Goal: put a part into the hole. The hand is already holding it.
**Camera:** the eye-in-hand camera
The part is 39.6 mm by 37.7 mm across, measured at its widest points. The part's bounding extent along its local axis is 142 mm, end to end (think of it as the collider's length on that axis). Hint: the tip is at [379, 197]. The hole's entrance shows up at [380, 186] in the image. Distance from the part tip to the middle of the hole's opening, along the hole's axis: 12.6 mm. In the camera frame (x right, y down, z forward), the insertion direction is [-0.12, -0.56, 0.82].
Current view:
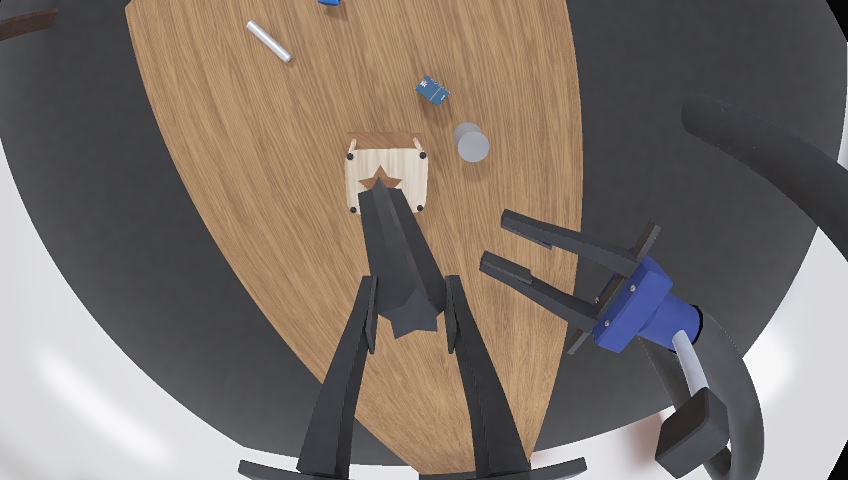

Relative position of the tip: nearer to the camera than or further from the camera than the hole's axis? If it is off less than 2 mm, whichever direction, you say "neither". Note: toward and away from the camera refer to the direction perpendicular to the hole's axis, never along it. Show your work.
Tip at [379, 197], hole at [380, 186]
Gap along the axis ≈ 12.6 mm
Pushed straight in, it lands at [379, 191]
Its miss has a component of 4.7 px further from the camera
Scale that way ≈ 0.97 px/mm
Offset = 4.7 / 0.97 = 4.8 mm
Final answer: Further

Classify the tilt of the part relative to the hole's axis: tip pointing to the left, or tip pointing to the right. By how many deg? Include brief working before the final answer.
Tip at [379, 197]
50 mm back along its center line: [388, 225]
If it were straight, that would be at [381, 226]
The difference has a component of 7.2 px to the right
At about 1.32 px/mm, that's 7.2 / 1.32 = 5.5 mm
Its back end leans asin(5.5 / 50) = 6° that way, so its tip points to the left
Final answer: 6 deg left

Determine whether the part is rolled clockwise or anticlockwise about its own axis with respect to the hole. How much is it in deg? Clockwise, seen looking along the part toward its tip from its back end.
2 deg anticlockwise

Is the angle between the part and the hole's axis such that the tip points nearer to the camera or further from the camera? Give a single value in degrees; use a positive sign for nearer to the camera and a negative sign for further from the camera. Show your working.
Tip at [379, 197]
50 mm back along its center line: [388, 225]
If it were straight, that would be at [381, 226]
The difference has a component of 0.0 px nearer to the camera
At about 1.13 px/mm, that's 0.0 / 1.13 = 0.0 mm
Its back end leans asin(0.0 / 50) = 0° that way
Final answer: 0

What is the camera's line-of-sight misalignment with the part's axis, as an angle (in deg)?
26

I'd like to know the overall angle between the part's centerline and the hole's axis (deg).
6
